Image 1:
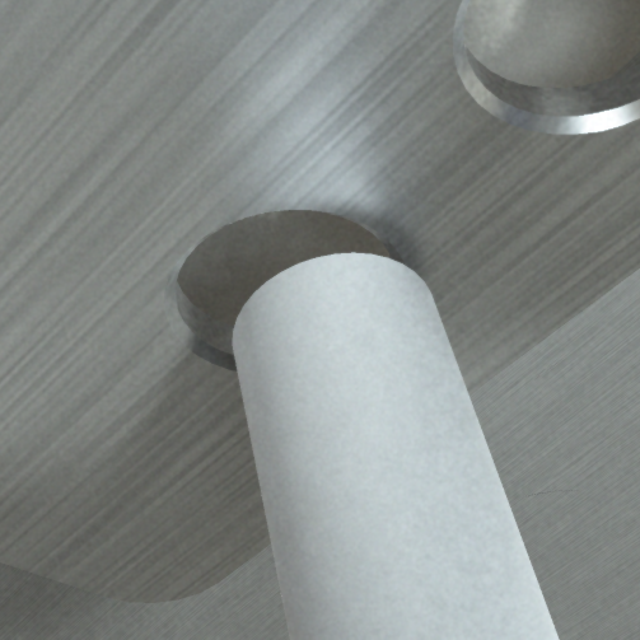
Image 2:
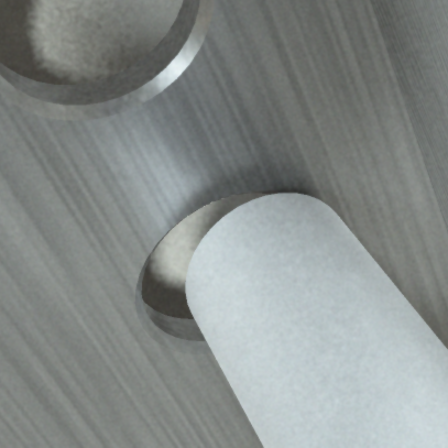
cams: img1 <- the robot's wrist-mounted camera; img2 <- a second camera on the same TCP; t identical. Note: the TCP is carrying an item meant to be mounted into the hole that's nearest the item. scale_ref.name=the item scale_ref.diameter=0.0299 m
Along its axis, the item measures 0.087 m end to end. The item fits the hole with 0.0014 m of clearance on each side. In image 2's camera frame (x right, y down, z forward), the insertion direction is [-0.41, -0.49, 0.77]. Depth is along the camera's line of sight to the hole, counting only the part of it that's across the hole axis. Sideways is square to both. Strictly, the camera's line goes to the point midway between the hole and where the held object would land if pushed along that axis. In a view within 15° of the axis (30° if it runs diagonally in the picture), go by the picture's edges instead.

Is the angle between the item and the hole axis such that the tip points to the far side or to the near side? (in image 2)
far side
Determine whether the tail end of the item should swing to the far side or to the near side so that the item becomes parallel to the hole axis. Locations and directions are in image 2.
far side
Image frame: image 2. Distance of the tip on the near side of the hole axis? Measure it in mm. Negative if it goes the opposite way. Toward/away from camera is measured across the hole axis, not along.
2.9
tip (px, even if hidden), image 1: (331, 320)
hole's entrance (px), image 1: (286, 297)
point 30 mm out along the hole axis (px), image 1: (307, 468)
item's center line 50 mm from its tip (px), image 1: (415, 619)
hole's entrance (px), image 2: (234, 275)
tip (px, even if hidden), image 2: (264, 262)
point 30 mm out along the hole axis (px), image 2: (303, 397)
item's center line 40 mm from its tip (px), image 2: (366, 414)
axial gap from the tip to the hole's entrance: 4.0 mm
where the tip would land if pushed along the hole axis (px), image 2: (255, 248)
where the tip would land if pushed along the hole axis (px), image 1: (328, 300)
